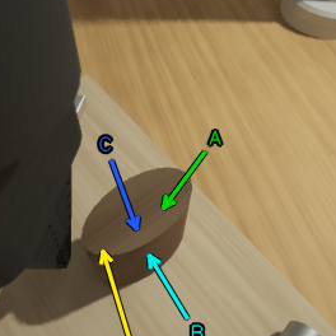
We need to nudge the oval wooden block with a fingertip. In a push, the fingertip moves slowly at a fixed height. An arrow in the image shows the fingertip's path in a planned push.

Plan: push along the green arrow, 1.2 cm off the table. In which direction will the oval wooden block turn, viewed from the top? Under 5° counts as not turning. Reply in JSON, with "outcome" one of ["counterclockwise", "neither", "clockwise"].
{"outcome": "neither"}
